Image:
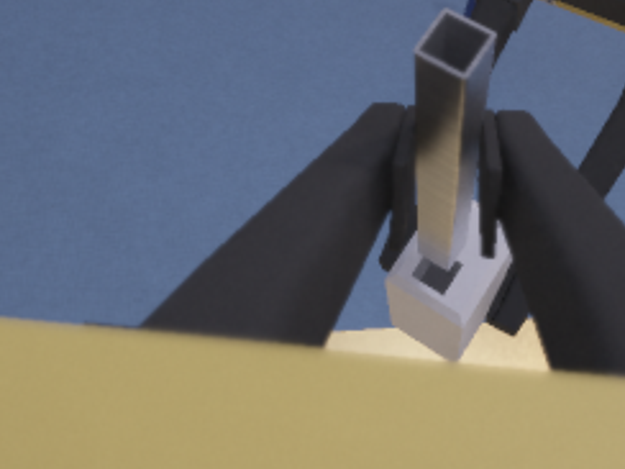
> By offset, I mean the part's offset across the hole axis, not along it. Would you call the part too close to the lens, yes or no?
No

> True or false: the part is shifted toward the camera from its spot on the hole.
False

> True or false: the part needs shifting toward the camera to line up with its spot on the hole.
True

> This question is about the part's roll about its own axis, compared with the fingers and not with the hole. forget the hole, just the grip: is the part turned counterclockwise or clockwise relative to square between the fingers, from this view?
clockwise
